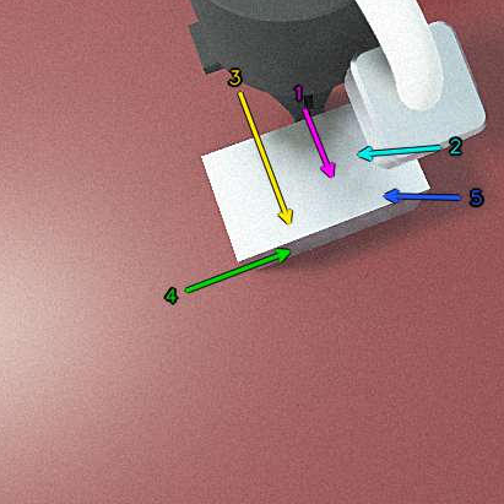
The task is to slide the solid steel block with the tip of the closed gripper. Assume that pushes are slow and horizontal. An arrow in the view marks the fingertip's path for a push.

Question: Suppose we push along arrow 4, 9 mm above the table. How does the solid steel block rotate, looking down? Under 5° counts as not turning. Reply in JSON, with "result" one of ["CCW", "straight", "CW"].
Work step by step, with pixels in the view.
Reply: The push goes from (187, 290) to (288, 251).
In the view, it goes mostly right.
The center of mass is at (316, 185). Projected to the push's height, it's at (316, 192).
The push's line passes below the center of mass.
Pushing right, below the center of mass, turns it counterclockwise.
Answer: {"result": "CCW"}
